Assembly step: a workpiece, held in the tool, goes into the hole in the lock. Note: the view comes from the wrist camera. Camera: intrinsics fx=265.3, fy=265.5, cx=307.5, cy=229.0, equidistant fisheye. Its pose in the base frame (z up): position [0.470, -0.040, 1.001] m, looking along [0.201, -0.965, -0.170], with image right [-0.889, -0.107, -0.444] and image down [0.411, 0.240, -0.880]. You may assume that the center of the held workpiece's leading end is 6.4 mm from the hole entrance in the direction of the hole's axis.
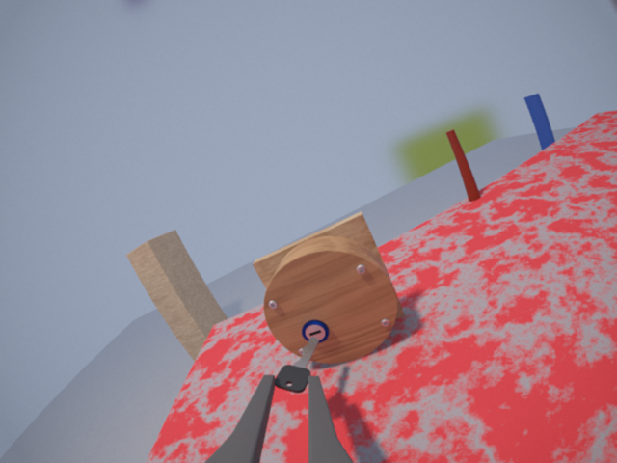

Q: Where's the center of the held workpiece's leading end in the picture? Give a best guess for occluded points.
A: [314, 337]
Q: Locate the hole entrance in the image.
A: [315, 333]
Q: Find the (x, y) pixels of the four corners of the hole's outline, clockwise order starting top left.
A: [308, 333], [320, 329], [321, 332], [310, 336]
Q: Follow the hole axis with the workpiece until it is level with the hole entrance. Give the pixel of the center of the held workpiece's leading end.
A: [315, 332]
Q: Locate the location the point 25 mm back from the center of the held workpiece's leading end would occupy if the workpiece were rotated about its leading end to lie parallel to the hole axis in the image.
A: [310, 360]
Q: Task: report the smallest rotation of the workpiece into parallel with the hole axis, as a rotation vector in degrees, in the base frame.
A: [-3, 0, 13]
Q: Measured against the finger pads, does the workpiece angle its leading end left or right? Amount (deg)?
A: 18.8 degrees right
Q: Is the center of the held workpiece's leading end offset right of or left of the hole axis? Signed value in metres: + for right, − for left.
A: -0.0002
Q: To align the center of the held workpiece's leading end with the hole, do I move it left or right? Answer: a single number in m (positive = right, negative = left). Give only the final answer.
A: 0.0002
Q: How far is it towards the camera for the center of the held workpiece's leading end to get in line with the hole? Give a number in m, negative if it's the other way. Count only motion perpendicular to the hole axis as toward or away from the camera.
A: -0.0003
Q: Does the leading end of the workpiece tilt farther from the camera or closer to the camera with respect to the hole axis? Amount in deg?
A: 4.1 degrees closer
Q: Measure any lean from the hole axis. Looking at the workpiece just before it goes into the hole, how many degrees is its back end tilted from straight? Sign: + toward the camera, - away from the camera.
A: -4.1°
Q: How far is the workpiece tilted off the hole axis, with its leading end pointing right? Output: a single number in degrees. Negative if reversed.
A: 12.3
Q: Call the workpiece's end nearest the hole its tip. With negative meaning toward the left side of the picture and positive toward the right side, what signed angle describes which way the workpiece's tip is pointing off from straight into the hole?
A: +12.3°
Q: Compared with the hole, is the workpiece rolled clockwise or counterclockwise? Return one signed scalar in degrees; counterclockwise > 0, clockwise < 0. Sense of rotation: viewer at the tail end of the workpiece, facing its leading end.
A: -26.5
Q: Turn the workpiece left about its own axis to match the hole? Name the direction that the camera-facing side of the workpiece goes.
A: Yes
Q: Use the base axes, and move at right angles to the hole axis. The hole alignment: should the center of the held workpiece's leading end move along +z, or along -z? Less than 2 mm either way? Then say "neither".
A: neither
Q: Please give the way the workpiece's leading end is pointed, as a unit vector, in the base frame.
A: [-0.22, -0.97, -0.05]
